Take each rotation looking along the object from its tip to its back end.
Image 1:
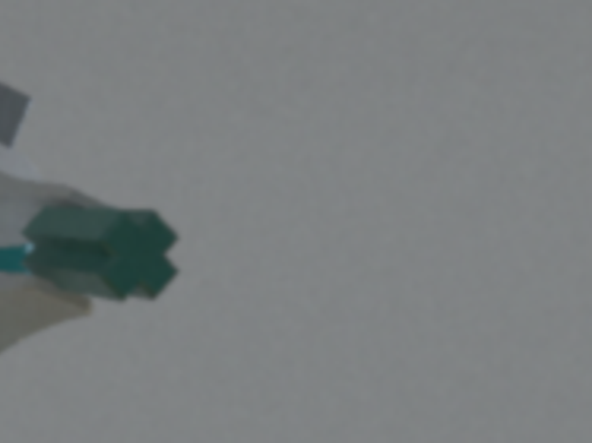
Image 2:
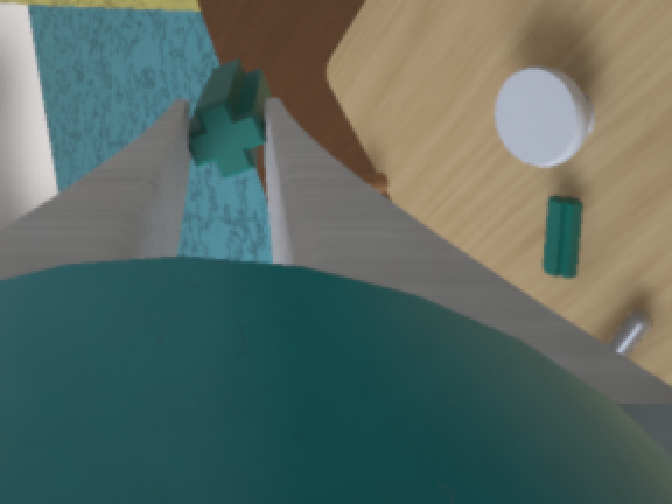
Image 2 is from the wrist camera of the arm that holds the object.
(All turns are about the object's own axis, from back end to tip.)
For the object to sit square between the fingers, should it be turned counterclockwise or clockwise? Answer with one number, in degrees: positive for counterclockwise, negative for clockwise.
22
